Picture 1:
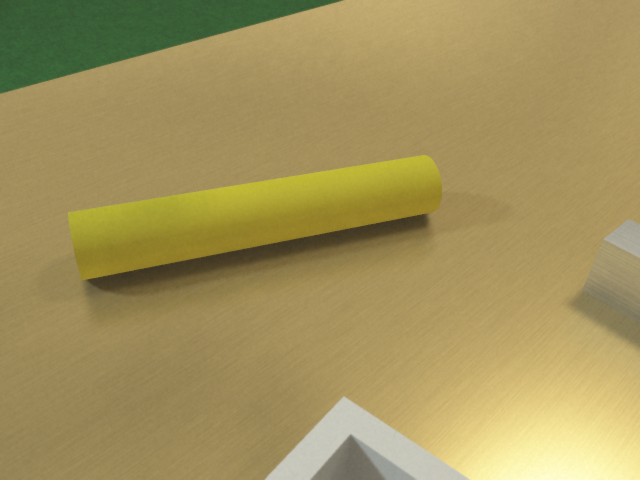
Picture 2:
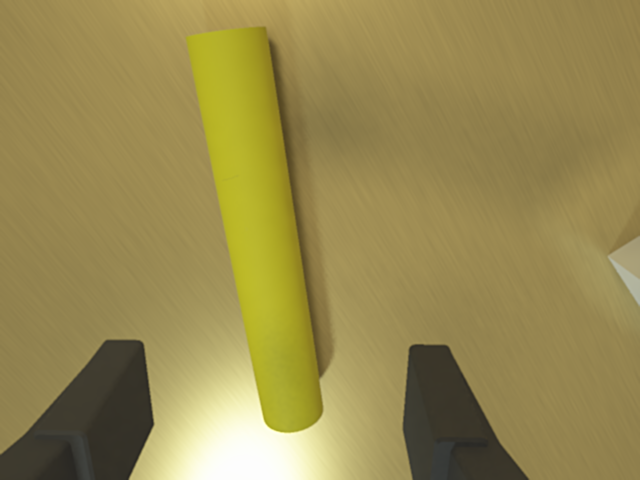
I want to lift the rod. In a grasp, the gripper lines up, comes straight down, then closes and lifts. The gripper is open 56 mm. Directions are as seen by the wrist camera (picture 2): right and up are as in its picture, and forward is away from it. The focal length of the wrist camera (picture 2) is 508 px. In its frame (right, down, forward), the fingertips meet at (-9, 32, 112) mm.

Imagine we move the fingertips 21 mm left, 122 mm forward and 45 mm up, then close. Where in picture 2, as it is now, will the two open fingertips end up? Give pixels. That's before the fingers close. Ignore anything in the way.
(194, 212) and (315, 213)

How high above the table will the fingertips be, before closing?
12 mm

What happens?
It's held firmly, and lifts cleanly.

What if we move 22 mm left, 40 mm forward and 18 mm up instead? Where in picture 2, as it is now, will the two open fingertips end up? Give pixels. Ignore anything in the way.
(121, 286) and (308, 288)

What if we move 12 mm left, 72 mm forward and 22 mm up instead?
(182, 267) and (337, 270)

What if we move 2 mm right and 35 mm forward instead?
(196, 349) and (390, 352)

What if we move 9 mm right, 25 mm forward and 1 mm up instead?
(213, 353) and (422, 356)

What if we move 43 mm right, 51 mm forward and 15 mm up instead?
(338, 291) and (513, 294)

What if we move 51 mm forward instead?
(203, 339) and (378, 342)

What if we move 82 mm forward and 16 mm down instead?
(221, 365) and (369, 367)
